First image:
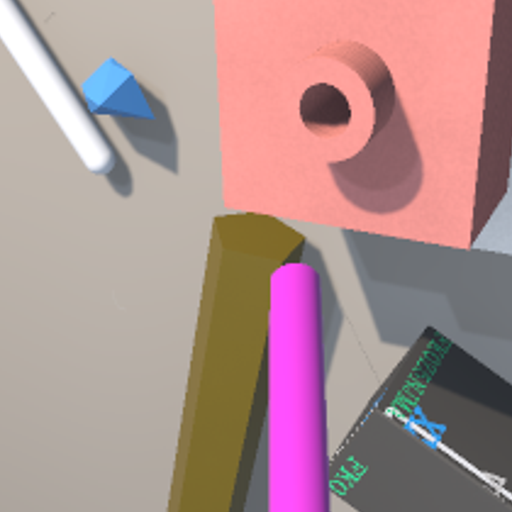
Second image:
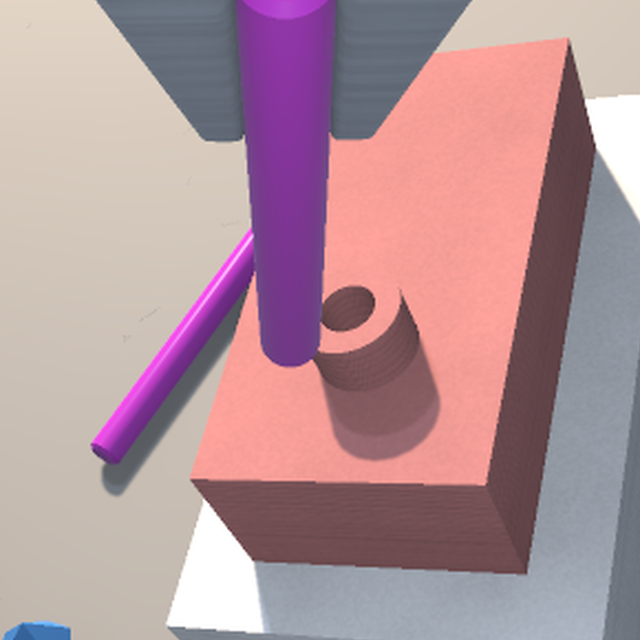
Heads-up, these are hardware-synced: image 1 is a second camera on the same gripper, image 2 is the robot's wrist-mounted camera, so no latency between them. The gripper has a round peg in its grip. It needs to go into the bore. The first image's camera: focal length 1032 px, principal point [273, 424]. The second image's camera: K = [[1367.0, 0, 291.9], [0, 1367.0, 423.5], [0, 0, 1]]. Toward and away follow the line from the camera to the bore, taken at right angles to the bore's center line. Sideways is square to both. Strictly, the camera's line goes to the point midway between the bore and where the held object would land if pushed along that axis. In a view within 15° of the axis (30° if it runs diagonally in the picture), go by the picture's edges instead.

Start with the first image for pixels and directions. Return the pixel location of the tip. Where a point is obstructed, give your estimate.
[295, 278]
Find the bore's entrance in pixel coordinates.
[324, 111]
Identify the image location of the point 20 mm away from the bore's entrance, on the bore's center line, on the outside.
[270, 157]
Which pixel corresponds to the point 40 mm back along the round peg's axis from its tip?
[299, 497]
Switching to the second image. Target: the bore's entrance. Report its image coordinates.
[347, 308]
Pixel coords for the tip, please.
[290, 341]
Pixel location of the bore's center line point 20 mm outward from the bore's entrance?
[299, 214]
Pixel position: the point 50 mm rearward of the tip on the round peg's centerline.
[287, 151]
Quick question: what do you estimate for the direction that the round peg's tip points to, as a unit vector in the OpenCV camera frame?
[0.00, 0.29, 0.96]
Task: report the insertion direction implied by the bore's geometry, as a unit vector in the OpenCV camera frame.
[0.35, 0.55, 0.76]
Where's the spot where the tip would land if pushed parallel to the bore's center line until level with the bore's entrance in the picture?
[335, 420]
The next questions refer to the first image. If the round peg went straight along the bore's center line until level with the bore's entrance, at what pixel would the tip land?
[339, 230]
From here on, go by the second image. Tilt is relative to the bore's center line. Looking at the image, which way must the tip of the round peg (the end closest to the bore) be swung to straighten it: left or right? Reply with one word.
right
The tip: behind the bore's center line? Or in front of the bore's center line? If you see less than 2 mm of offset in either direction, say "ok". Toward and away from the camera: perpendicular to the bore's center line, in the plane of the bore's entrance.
In front
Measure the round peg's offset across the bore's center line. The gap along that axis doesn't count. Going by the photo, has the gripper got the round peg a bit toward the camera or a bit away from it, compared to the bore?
A bit toward the camera, 17.3 mm.
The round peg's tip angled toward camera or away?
away
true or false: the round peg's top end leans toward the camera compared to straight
true
